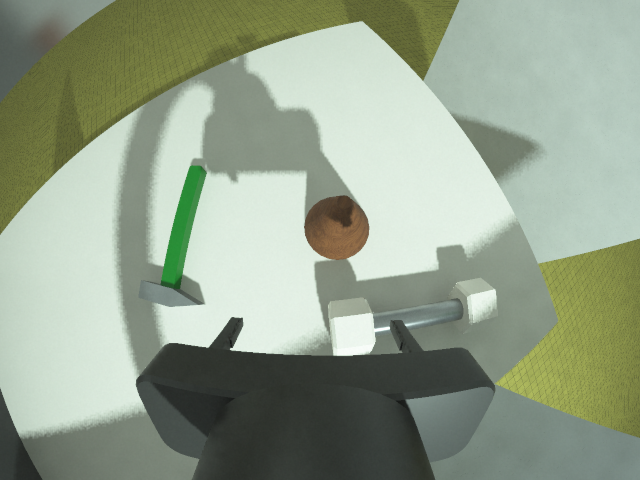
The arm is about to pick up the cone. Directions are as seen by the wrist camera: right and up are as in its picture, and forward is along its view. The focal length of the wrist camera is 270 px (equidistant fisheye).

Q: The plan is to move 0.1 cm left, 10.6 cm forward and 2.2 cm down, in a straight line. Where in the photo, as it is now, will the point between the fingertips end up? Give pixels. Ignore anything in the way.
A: (316, 313)

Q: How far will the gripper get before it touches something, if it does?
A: About 7.6 cm

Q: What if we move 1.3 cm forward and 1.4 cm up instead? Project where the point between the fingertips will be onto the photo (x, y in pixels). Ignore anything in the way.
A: (316, 297)

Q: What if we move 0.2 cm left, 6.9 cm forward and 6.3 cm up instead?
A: (315, 225)

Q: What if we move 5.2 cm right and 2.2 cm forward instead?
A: (390, 313)

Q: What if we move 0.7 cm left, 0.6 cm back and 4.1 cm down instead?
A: (305, 387)

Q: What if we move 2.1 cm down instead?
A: (316, 355)

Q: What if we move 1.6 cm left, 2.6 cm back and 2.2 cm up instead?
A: (284, 298)

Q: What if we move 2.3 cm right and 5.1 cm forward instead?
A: (346, 304)

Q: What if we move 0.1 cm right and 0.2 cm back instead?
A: (317, 325)
